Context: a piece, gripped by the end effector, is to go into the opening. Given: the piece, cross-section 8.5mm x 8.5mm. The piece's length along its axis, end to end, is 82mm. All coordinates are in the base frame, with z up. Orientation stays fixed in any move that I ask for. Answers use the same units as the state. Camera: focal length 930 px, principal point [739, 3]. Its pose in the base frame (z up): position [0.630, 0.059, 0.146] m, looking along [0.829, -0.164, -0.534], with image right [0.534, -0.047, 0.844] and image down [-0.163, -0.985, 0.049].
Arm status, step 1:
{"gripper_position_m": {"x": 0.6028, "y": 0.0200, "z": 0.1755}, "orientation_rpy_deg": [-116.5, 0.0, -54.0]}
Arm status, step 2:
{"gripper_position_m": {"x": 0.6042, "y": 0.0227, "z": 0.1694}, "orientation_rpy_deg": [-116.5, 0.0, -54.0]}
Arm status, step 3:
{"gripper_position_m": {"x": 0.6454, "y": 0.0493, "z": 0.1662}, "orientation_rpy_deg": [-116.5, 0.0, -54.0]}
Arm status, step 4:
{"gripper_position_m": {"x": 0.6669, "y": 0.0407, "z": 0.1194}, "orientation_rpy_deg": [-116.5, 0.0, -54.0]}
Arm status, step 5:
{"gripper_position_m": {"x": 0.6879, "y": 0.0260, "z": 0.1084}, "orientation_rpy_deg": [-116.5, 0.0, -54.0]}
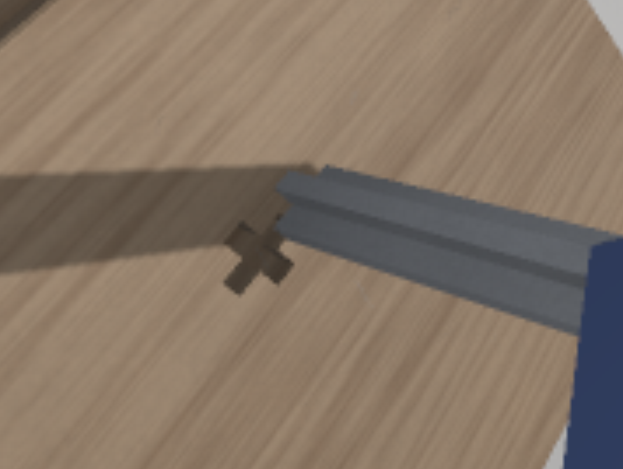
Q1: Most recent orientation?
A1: [-116.5, 0.0, -54.0]
